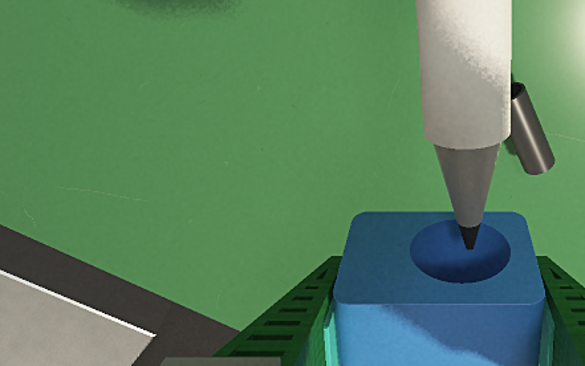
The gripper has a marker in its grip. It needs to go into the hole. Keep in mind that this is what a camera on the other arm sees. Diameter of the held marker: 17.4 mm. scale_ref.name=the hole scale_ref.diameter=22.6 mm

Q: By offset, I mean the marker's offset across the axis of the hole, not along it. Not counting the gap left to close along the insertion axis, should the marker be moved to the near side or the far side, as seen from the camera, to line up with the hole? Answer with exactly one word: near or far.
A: far

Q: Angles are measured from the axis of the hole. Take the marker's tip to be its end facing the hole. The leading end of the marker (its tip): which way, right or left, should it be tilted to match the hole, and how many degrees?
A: Left, 3°

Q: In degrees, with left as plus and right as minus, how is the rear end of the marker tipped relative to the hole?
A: +3°

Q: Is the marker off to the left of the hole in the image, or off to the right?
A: It's off to the right.

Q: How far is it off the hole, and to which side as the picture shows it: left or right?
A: 2.2 mm to the right
